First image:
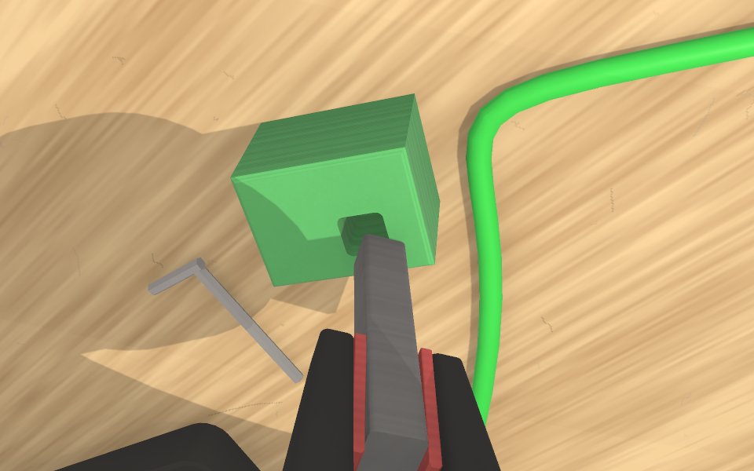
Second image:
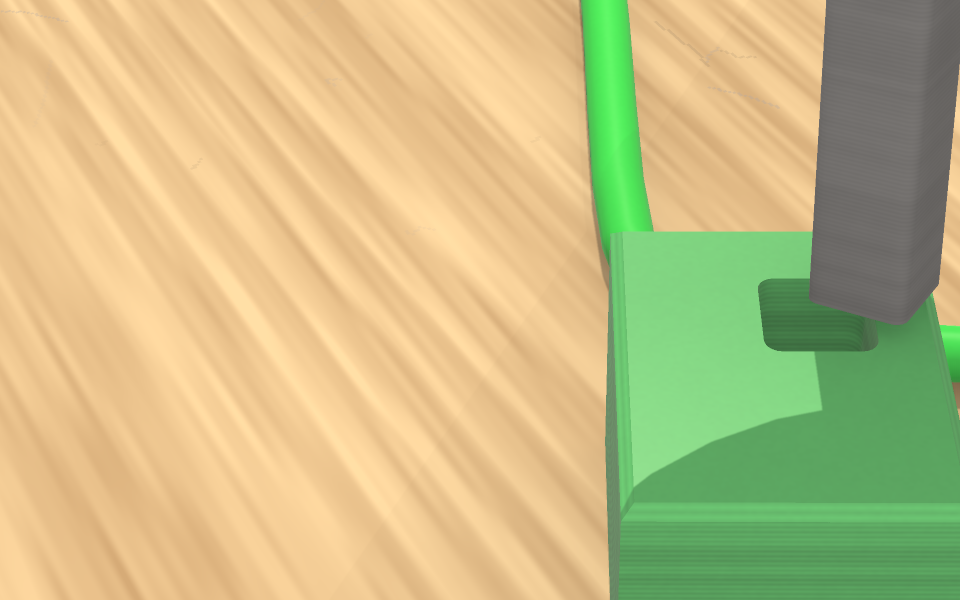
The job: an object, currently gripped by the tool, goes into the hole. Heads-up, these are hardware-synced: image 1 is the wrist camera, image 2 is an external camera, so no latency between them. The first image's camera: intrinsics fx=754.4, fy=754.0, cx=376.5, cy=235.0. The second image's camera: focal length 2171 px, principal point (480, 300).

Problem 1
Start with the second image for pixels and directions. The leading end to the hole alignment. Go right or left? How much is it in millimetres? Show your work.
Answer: Leading end at (874, 289), hole at (817, 314)
Gap along the axis ≈ 1.2 mm
Pushed straight in, it lands at (872, 298)
Its miss has a component of 53.6 px right
Scale that way ≈ 9.92 px/mm
Offset = 53.6 / 9.92 = 5.4 mm
Final answer: left, 5.4 mm
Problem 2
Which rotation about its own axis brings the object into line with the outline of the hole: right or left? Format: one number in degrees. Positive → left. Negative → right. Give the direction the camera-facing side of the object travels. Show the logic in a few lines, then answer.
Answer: Across its leading end, its midline runs from (825, 276) to (923, 303)
Matched to the hole, that would run from (821, 290) to (926, 289)
So it's rolled about 30° left
Final answer: -30
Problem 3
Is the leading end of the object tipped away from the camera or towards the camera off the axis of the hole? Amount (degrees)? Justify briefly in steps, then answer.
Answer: Leading end at (874, 289)
20 mm back along its center line: (887, 114)
If it were straight, that would be at (894, 130)
The difference has a component of 17.0 px away from the camera
At about 5.92 px/mm, that's 17.0 / 5.92 = 2.9 mm
Its tail end leans asin(2.9 / 20) = 8° that way, so its leading end points towards the camera
Final answer: towards, 8°
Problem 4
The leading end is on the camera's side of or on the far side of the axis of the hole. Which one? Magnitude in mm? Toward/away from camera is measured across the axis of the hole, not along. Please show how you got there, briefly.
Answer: The second image: leading end at (874, 289), hole at (817, 314)
The first image: leading end at (379, 255), hole at (364, 234)
Let g be the gap along the axis, d the offset away from the second image's camera, and s the offset to the right in the second image
s ≈ 5.4 mm
In the second image it looks 3.1 mm out along the axis: 0.77 g + 0.64 d - 0.01 s = 3.1
In the first image it looks 4.8 mm across the axis (right is positive): 0.96 d + 0.26 s = 4.8
Solving: g = 1.2 mm, d = 3.5 mm
Final answer: far side, 3.5 mm
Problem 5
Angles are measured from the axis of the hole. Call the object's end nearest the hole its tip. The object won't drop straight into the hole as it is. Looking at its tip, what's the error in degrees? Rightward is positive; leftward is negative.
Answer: +2°
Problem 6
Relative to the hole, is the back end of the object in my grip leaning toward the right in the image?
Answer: No
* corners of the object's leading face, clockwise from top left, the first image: (364, 232), (406, 242), (393, 277), (352, 268)
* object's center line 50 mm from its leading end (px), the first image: (387, 397)
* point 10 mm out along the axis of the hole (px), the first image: (358, 258)
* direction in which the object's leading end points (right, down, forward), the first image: [-0.03, -0.51, 0.86]
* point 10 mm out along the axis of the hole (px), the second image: (825, 237)
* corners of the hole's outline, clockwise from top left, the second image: (756, 278), (867, 278), (880, 351), (765, 351)
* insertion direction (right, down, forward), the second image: [0.02, 0.77, 0.64]
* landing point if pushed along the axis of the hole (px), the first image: (379, 253)
